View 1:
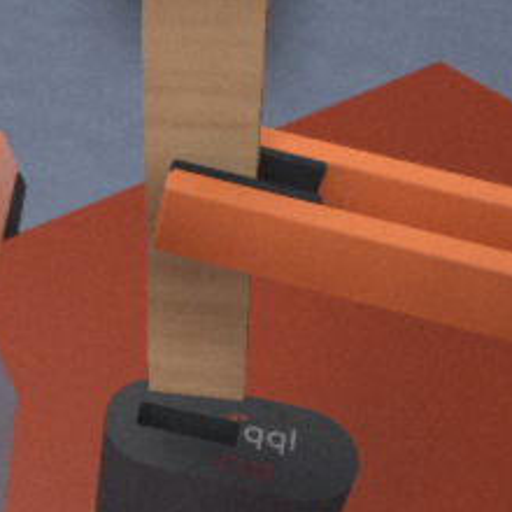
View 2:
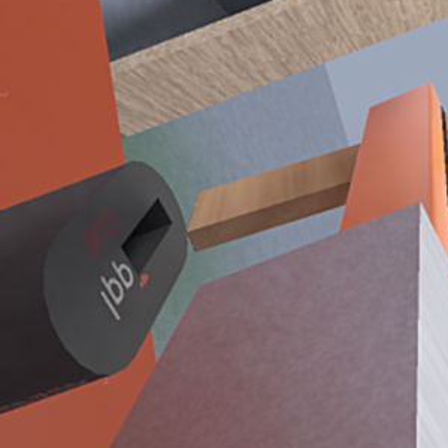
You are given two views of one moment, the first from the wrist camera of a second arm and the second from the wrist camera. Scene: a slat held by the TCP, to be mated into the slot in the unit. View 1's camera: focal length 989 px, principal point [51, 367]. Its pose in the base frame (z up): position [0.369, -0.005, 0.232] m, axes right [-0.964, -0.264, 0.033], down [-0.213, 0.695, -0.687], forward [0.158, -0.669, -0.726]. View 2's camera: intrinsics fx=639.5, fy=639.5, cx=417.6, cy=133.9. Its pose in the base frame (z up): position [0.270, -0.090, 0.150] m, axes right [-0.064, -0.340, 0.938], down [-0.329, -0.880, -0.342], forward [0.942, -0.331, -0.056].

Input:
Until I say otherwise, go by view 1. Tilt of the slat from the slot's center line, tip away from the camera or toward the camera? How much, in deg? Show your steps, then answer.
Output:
Tip at [196, 389]
50 mm back along its center line: [202, 128]
If it were straight, that would be at [246, 151]
The difference has a component of 20.8 px away from the camera
At about 3.89 px/mm, that's 20.8 / 3.89 = 5.3 mm
Its tail end leans asin(5.3 / 50) = 6° that way, so its tip points toward the camera
Final answer: toward, 6°

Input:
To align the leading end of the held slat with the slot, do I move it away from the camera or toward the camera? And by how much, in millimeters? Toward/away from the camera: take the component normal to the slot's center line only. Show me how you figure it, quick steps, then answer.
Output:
View 1: tip at [196, 389], slot at [188, 423]
View 2: tip at [196, 220], slot at [148, 234]
Let g be the gap along the axis, d the offset away from view 1's camera, and s the offset to the right in view 1
s ≈ 0.3 mm
In view 1 it looks 6.2 mm out along the axis: 0.66 g + 0.75 d = 6.2
In view 2 it looks 0.6 mm across the axis (down is positive): 0.94 d + 0.35 s = 0.6
Solving: g = 8.8 mm, d = 0.5 mm
Final answer: toward, 0.5 mm
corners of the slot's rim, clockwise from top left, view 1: [141, 400], [240, 422], [236, 446], [135, 423]
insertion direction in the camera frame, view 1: [-0.03, 0.69, 0.73]
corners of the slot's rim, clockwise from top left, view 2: [158, 196], [172, 223], [138, 276], [120, 246]
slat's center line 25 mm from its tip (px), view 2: [337, 177]
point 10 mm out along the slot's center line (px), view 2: [202, 214]
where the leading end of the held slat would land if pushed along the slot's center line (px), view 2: [149, 237]
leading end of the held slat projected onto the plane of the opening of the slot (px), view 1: [190, 421]

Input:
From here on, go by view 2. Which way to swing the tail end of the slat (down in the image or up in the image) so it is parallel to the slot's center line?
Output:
up

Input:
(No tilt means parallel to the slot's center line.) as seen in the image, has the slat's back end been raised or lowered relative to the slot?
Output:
it's been lowered.
